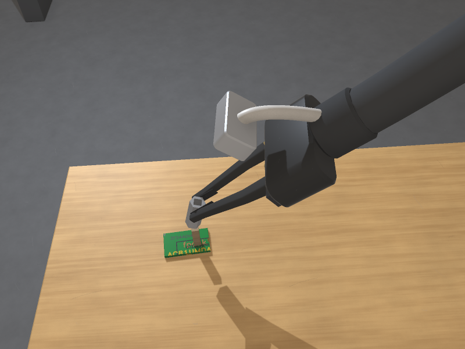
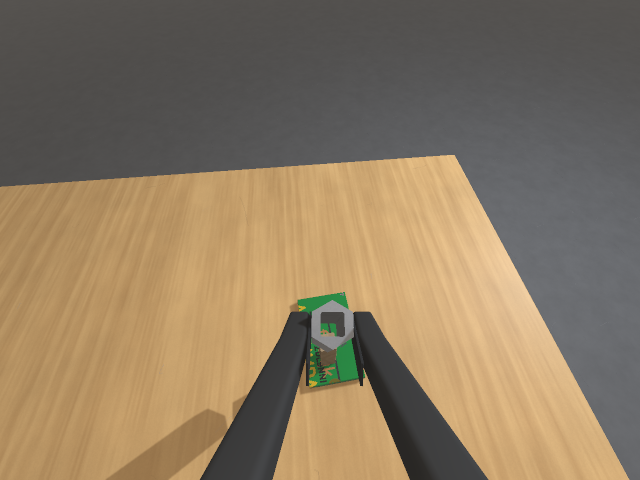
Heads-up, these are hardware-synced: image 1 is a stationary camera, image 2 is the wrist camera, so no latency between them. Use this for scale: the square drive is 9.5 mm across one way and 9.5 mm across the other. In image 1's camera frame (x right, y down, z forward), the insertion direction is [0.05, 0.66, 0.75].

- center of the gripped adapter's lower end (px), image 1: (192, 223)
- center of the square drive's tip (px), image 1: (194, 228)
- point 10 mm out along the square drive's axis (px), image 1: (194, 223)
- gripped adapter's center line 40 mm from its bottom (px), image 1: (197, 203)
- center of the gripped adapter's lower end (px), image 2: (327, 333)
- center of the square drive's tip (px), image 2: (327, 341)
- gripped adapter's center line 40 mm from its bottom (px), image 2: (332, 324)
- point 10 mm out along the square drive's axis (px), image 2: (327, 336)
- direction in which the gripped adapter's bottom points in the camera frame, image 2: [-0.03, 0.36, 0.93]
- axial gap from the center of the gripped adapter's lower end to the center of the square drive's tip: 11.0 mm
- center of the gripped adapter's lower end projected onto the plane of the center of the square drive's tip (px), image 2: (327, 339)
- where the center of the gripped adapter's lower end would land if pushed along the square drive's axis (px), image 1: (193, 228)
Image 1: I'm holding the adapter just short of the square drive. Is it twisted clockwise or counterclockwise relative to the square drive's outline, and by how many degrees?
Clockwise, 10 degrees.
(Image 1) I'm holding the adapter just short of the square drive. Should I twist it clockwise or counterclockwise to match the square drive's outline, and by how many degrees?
Counterclockwise, 10 degrees.
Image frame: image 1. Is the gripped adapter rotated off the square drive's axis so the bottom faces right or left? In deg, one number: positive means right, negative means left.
-14
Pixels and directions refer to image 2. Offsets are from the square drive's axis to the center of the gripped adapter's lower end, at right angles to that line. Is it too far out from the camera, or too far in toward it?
Too far out from the camera, 1.5 mm.
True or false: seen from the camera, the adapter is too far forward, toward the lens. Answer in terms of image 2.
False
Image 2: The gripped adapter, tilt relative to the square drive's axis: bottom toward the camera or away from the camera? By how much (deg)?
away, 13°
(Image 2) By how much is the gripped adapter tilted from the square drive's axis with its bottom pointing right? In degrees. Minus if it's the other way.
-3
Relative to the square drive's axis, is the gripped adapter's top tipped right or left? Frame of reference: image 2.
right
